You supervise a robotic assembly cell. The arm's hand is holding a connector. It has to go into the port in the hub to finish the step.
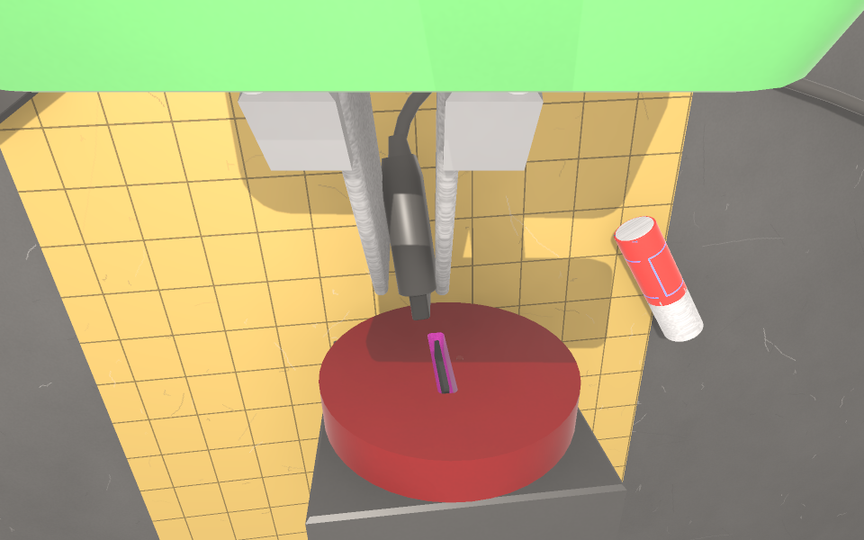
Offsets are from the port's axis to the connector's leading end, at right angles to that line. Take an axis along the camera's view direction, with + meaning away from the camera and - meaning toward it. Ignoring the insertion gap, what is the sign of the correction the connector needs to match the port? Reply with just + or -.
-
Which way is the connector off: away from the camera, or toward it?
away
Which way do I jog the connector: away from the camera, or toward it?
toward
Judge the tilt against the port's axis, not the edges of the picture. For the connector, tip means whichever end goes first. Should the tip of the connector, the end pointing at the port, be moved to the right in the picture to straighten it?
No
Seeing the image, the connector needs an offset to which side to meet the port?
The right
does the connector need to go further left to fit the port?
no
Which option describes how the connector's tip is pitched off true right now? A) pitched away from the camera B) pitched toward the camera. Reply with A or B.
B
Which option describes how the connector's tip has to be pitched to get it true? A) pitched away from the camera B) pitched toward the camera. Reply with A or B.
A
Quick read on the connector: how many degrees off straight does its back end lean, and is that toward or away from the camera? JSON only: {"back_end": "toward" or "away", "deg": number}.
{"back_end": "away", "deg": 12}
